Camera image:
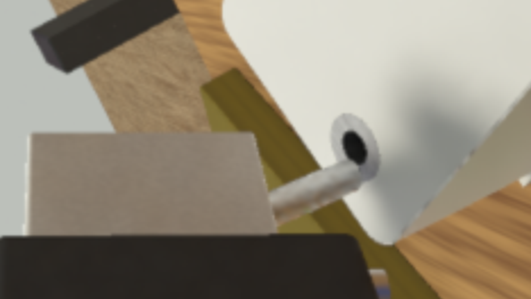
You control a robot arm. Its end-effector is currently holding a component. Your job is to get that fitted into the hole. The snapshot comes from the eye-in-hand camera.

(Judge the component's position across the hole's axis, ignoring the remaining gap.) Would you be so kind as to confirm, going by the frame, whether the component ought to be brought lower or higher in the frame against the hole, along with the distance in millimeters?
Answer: Higher, 3 mm
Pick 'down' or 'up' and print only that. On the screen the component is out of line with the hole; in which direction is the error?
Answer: down
